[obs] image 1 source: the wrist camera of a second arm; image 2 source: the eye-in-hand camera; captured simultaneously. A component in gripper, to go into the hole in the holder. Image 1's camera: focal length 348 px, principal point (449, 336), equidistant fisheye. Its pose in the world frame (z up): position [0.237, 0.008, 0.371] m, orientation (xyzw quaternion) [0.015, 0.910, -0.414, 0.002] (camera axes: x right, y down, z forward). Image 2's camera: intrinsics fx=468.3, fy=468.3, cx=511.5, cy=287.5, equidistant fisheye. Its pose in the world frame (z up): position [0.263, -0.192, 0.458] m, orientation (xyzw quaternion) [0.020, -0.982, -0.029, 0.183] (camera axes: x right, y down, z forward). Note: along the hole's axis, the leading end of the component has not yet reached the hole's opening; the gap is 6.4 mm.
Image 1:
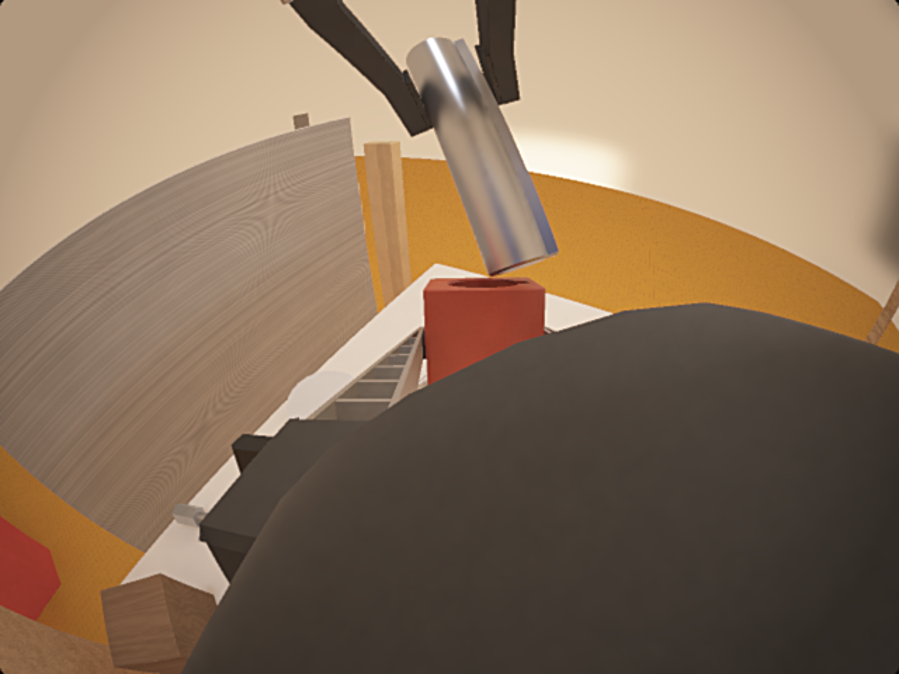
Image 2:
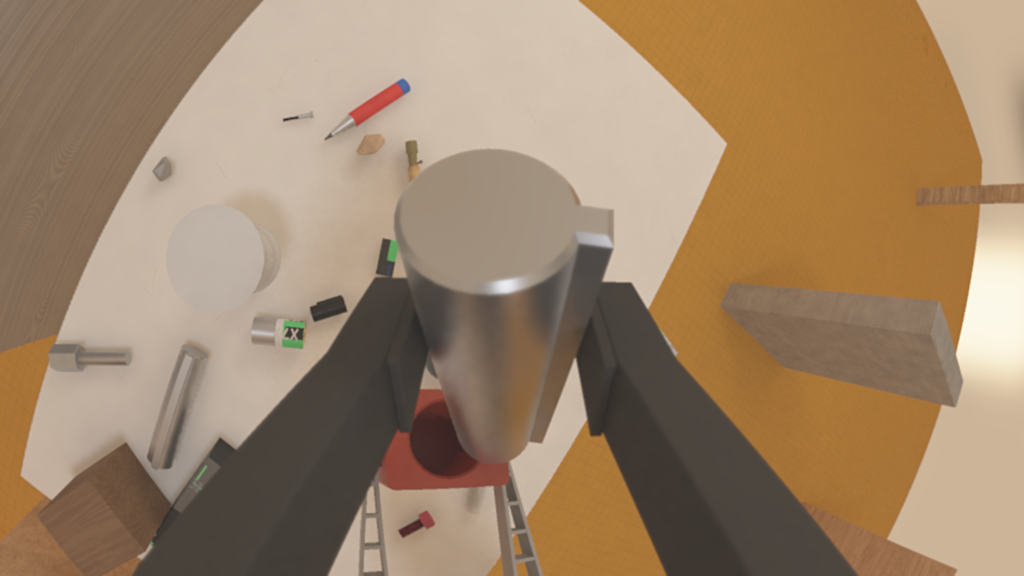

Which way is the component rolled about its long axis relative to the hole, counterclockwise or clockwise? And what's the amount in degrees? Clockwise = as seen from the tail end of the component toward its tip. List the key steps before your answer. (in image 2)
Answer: Across its tip, its midline runs from (454, 422) to (534, 434)
Matched to the hole, that would run from (454, 431) to (534, 425)
So it's rolled about 13° clockwise
Final answer: 13 degrees clockwise
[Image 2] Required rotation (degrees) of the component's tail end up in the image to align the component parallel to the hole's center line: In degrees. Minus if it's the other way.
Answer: -14
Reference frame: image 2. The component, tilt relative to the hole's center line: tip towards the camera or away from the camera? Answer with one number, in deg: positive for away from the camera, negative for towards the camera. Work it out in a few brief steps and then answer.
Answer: Tip at (494, 428)
50 mm back along its center line: (492, 386)
If it were straight, that would be at (547, 414)
The difference has a component of 40.2 px towards the camera
At about 3.12 px/mm, that's 40.2 / 3.12 = 12.9 mm
Its tail end leans asin(12.9 / 50) = 15° that way, so its tip points away from the camera
Final answer: 15
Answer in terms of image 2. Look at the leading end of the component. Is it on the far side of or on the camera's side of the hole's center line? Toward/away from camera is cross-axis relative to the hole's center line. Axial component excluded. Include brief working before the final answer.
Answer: Image 2: tip at (494, 428), hole at (448, 438)
Image 1: tip at (519, 267), hole at (482, 282)
Let g be the gap along the axis, d the offset away from image 2's camera, and s the offset downward in image 2
s ≈ 0.7 mm
In image 2 it looks 18.5 mm out along the axis: 0.23 g + 0.97 d - 0.01 s = 18.5
In image 1 it looks 6.9 mm out along the axis: 0.99 g + 0.04 d - 0.13 s = 6.9
Solving: g = 6.4 mm, d = 17.6 mm
Final answer: Far side
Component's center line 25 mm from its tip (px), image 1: (501, 216)
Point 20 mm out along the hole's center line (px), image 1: (481, 237)
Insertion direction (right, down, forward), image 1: [0.03, 0.96, 0.28]
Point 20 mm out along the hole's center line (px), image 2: (460, 435)
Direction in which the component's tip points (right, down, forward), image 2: [-0.03, 0.53, 0.85]
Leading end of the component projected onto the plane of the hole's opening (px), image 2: (489, 430)
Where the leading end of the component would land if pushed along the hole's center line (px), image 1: (519, 281)
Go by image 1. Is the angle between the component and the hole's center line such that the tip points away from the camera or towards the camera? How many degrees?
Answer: 9 degrees towards
